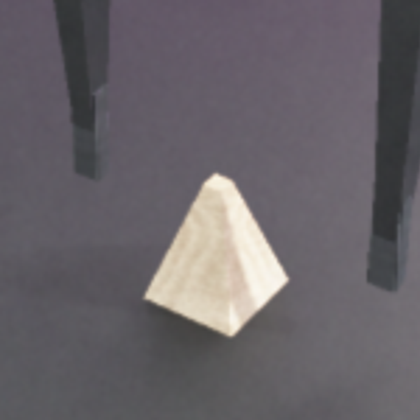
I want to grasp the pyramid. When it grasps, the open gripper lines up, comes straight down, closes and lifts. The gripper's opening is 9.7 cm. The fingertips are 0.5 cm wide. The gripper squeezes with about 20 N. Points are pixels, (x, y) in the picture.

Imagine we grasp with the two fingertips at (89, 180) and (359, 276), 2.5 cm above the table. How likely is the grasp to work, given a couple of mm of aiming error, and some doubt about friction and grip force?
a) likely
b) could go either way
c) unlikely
a
